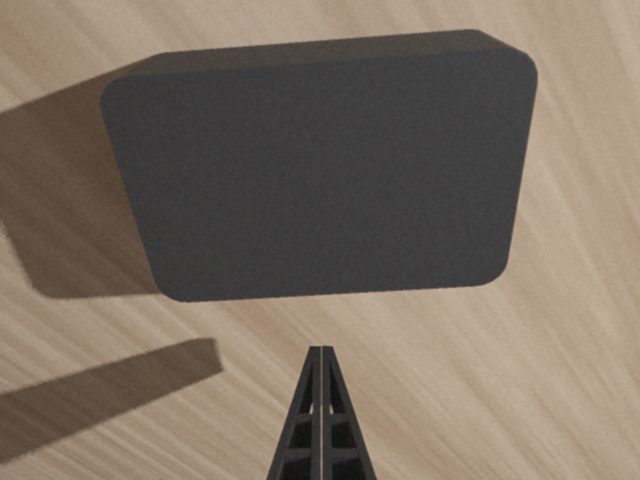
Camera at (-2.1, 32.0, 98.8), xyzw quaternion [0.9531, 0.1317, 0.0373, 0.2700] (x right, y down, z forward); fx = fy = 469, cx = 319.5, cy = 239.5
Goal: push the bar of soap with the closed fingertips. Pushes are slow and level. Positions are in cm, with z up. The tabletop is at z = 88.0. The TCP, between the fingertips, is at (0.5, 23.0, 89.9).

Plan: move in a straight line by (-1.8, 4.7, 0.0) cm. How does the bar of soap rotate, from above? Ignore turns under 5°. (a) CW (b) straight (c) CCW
a
